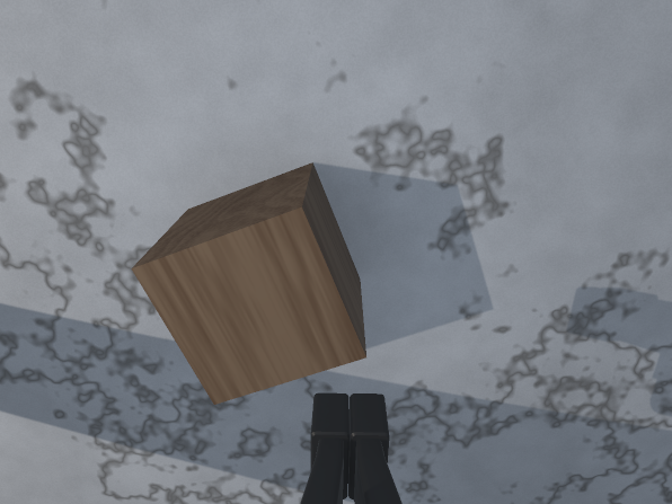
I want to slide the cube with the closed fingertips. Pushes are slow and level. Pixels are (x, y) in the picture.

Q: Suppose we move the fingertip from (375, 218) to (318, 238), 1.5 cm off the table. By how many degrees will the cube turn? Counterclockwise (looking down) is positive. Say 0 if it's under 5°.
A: 0
